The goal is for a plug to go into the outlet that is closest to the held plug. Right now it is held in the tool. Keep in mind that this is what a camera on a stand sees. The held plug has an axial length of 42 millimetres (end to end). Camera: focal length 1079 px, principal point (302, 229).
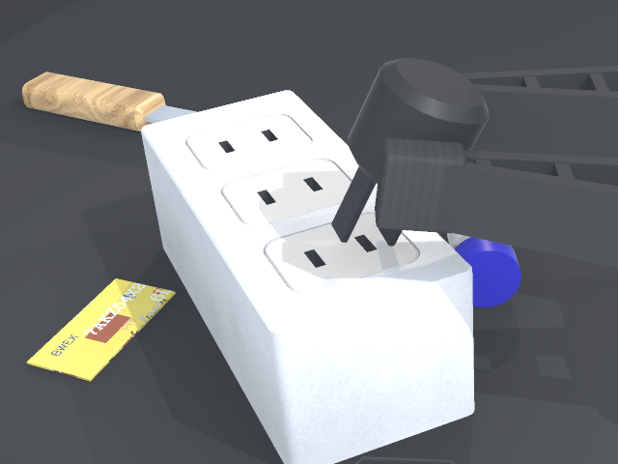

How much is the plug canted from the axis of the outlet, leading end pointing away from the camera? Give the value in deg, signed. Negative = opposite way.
3
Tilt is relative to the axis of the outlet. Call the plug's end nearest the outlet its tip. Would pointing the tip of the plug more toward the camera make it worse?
No
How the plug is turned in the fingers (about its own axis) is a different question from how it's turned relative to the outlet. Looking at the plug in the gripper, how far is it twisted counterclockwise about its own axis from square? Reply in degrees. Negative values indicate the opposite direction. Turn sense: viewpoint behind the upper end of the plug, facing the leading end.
22
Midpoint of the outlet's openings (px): (340, 250)
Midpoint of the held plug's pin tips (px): (362, 236)
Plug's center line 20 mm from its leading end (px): (397, 165)
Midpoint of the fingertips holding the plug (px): (376, 144)
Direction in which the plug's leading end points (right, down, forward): [-0.36, 0.77, 0.53]
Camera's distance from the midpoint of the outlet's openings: 24.8 cm
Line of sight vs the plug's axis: 59°
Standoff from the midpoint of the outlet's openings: 3.4 mm
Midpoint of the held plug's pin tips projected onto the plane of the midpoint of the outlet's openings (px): (363, 249)
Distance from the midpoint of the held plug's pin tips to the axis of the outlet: 5.2 mm
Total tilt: 27°
